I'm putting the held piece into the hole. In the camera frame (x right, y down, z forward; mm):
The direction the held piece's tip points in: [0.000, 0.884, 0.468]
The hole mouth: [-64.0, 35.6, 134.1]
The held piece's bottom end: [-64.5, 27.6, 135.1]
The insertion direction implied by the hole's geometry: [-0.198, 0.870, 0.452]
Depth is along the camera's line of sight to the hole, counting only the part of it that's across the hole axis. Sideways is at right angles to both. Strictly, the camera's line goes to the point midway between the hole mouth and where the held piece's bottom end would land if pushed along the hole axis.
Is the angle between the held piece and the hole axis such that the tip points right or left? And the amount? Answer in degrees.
right, 11°
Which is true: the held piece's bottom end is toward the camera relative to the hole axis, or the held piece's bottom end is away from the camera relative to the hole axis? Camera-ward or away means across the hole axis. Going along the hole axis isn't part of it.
away
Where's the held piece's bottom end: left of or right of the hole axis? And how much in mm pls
0 mm
